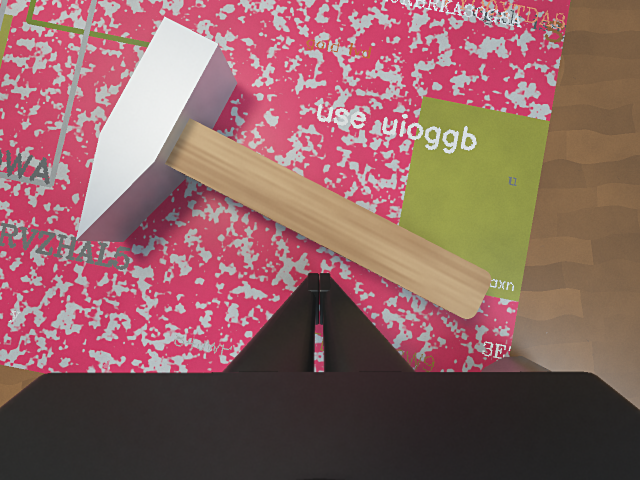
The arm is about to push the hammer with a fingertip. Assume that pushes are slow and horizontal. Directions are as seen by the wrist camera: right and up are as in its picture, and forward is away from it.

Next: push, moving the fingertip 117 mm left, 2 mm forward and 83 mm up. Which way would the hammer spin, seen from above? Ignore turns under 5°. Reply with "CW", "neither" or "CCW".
CW
